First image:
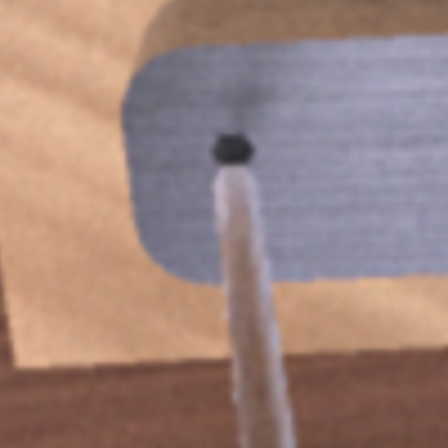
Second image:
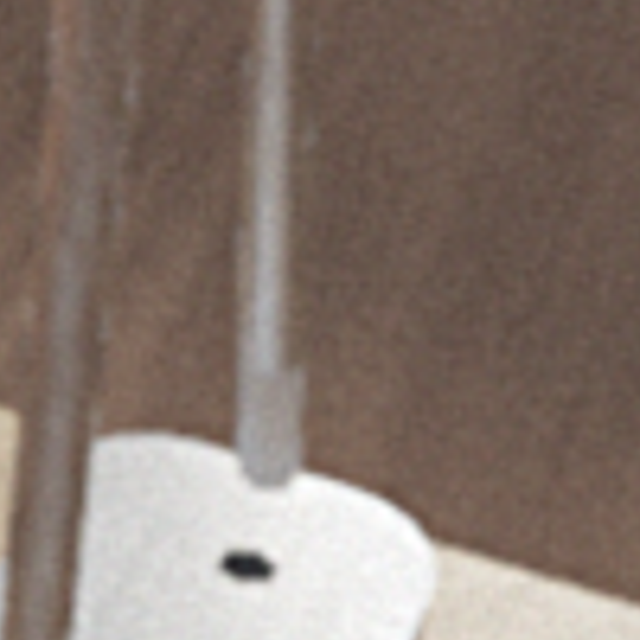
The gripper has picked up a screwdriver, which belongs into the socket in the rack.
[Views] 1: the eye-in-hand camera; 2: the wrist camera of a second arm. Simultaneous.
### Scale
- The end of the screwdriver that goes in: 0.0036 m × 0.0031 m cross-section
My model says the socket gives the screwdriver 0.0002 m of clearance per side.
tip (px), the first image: [234, 181]
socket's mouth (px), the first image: [233, 151]
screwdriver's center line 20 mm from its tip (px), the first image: [249, 300]
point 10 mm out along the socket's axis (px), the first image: [224, 199]
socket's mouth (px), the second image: [248, 566]
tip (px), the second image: [268, 477]
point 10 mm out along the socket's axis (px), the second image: [266, 437]
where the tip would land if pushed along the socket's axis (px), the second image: [254, 576]
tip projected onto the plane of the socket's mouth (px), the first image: [240, 145]
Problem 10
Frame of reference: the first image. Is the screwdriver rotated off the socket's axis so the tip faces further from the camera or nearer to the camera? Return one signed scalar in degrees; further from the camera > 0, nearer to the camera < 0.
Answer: -1.3
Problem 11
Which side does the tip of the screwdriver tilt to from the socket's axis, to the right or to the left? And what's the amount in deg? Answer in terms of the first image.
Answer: 7.5 degrees left
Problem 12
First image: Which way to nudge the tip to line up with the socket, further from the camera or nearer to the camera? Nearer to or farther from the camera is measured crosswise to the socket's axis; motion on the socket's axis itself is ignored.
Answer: further
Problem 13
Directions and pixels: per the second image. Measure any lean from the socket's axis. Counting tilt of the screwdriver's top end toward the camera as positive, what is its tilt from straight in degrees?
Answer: 6.2°
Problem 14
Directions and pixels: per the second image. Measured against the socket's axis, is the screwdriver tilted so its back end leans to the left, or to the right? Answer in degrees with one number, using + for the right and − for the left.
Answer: -4.5
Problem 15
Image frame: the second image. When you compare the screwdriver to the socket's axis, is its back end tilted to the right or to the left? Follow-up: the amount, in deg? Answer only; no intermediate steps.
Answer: 4.5 degrees left
